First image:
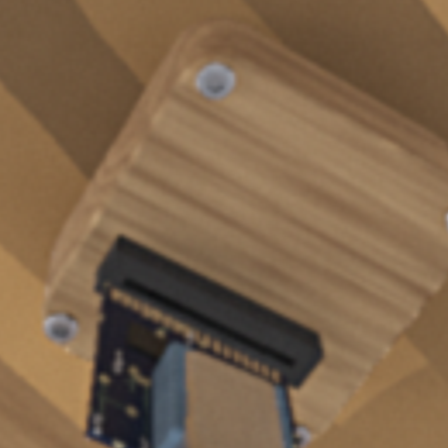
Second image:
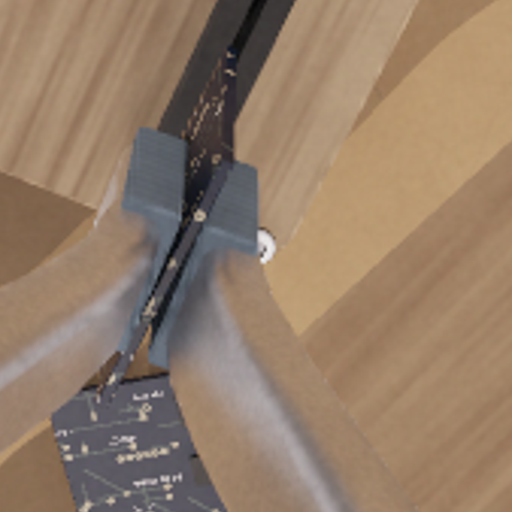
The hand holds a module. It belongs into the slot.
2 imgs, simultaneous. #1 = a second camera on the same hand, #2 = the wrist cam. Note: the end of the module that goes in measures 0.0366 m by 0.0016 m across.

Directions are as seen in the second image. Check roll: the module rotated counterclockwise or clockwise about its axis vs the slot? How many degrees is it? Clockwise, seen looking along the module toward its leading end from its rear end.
Clockwise, 1 degree

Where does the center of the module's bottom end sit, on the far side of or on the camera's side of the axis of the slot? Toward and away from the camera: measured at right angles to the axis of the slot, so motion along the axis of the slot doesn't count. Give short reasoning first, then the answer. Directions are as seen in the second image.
The second image: leading end at (178, 154), slot at (211, 101)
The first image: leading end at (195, 334), slot at (211, 323)
Let g be the gap along the axis, d the offset away from the second image's camera, and s the offset to the right in the second image
s ≈ -5.2 mm
In the second image it looks 7.5 mm out along the axis: 0.35 g + 0.93 d + 0.03 s = 7.5
In the first image it looks 1.6 mm out along the axis: 0.54 g - 0.13 d + 0.83 s = 1.6
Solving: g = 11.9 mm, d = 3.8 mm
Final answer: Far side

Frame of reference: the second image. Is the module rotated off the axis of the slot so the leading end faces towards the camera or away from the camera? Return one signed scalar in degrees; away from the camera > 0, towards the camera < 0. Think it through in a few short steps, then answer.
Leading end at (178, 154)
30 mm back along its center line: (166, 245)
If it were straight, that would be at (177, 246)
The difference has a component of 0.6 px towards the camera
At about 7.07 px/mm, that's 0.6 / 7.07 = 0.1 mm
Its rear end leans asin(0.1 / 30) = 0° that way
Final answer: 0

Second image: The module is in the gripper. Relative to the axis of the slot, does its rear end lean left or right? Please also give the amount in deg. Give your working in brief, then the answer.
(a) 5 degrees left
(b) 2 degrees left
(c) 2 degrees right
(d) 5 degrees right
Leading end at (178, 154)
30 mm back along its center line: (166, 245)
If it were straight, that would be at (177, 246)
The difference has a component of 10.2 px left
At about 7.89 px/mm, that's 10.2 / 7.89 = 1.3 mm
Its rear end leans asin(1.3 / 30) = 2° that way, so its leading end points right
Final answer: b

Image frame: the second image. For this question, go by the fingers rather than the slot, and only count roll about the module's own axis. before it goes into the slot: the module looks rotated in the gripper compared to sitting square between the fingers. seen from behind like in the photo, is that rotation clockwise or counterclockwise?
clockwise
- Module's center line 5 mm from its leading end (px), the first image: (196, 349)
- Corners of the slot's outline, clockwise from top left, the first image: (126, 276), (297, 361), (292, 368), (121, 284)
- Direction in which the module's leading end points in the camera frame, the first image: [-0.04, -0.43, 0.90]
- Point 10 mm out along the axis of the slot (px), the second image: (212, 125)
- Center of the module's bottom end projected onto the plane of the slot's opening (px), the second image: (178, 123)
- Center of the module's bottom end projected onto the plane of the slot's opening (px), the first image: (194, 298)

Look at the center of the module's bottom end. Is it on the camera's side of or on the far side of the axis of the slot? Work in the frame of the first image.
Camera's side

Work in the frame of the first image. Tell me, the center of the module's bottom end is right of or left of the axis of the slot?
Left

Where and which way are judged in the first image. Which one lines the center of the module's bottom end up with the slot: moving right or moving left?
Right
